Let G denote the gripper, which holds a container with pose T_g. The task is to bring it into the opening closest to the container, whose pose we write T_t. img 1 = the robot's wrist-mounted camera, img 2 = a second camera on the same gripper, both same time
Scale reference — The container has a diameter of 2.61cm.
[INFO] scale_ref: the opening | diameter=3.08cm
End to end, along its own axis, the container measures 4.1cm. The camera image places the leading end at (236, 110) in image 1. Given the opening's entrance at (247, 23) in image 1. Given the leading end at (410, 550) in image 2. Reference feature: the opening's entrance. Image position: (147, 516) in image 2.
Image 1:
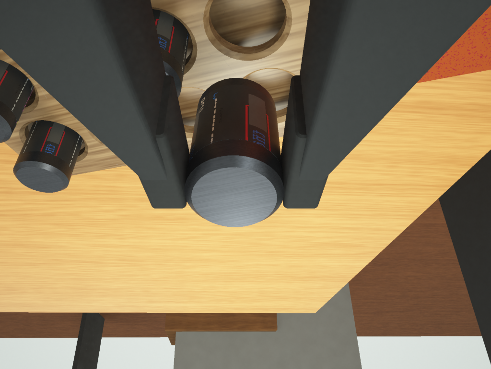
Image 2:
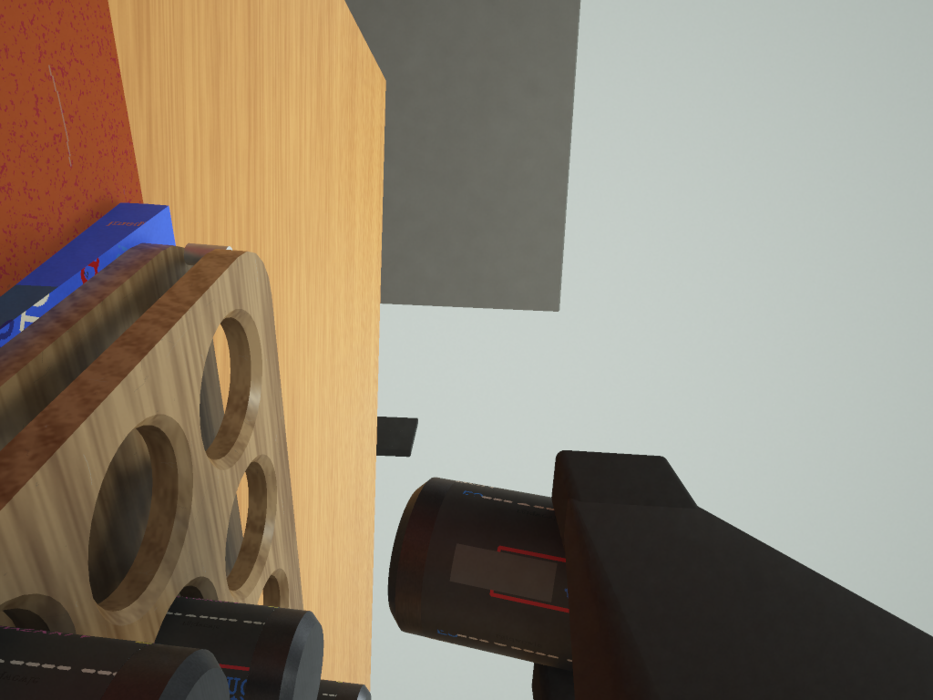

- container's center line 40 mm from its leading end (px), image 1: (234, 195)
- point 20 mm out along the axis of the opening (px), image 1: (247, 54)
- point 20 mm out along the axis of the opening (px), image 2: (263, 528)
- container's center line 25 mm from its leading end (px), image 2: (554, 579)
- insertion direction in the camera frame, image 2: [-0.99, -0.09, 0.06]
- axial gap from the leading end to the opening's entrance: 44.5 mm
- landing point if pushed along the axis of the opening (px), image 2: (160, 524)
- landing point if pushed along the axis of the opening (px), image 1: (238, 32)
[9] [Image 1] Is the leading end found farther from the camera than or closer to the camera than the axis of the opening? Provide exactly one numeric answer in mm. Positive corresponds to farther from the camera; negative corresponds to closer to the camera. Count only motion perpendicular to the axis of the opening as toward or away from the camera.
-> 4.2
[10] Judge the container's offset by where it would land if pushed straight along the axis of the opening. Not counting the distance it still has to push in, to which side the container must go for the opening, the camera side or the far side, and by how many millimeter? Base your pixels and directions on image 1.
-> To the camera side, 4.2 mm.
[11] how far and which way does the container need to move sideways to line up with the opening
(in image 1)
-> 3.6 mm right
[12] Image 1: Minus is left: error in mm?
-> -3.6 mm
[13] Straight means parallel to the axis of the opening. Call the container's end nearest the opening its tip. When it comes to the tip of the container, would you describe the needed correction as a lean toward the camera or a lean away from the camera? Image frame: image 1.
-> Toward
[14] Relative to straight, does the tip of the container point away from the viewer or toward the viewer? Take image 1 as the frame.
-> away
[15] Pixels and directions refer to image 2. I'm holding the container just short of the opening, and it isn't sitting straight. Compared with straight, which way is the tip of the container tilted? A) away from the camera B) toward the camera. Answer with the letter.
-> A
